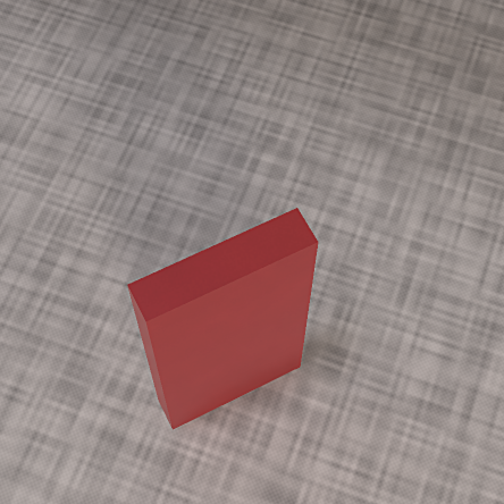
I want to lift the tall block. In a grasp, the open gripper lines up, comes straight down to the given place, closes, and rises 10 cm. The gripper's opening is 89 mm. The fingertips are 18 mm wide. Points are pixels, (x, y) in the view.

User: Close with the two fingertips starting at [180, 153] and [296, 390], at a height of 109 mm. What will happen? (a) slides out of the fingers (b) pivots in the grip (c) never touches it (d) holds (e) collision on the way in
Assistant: d
